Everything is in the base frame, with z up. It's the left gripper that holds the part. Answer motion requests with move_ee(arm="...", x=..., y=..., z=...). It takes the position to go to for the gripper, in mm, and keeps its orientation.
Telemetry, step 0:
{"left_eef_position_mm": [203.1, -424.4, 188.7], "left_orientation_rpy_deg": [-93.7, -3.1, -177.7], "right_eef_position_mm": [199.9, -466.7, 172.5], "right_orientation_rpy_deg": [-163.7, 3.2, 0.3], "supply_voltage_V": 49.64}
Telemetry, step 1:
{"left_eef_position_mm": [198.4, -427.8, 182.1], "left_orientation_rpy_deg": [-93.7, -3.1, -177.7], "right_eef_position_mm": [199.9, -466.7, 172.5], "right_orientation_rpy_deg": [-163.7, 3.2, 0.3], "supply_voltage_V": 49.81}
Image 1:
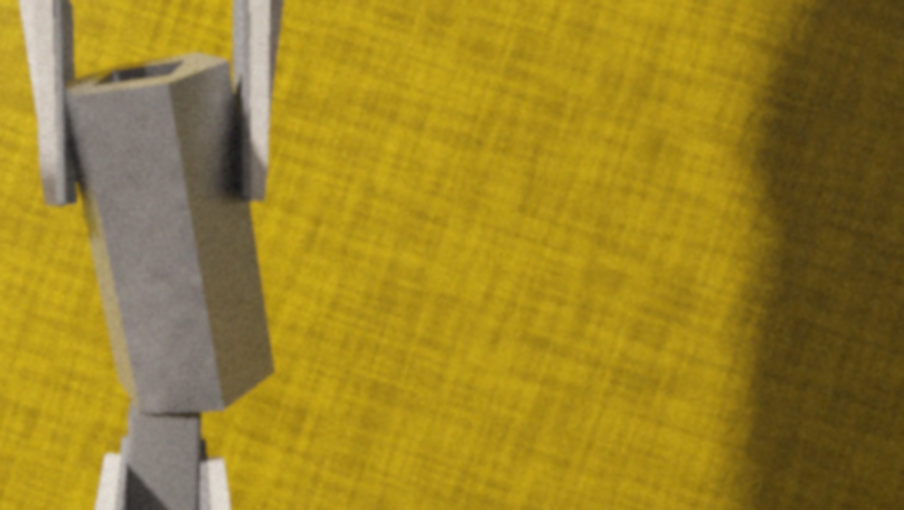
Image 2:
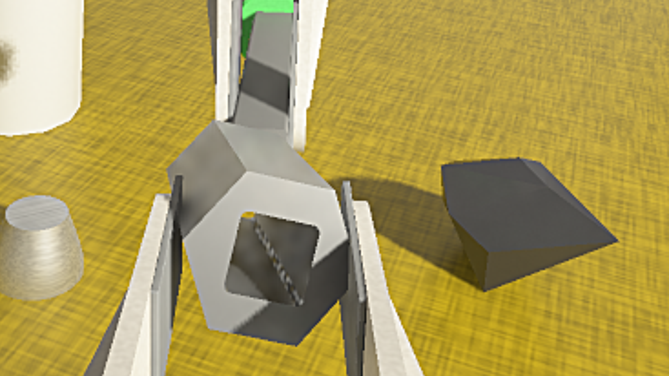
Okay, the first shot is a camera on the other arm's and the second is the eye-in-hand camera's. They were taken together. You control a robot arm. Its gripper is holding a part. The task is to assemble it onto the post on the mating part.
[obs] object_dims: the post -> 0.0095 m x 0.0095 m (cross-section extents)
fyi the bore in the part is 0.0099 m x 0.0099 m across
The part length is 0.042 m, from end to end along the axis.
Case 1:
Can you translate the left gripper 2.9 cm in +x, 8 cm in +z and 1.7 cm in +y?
move_ee(arm="left", x=227.4, y=-410.8, z=262.1)
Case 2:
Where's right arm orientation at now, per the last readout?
[-163.7, 3.2, 0.3]
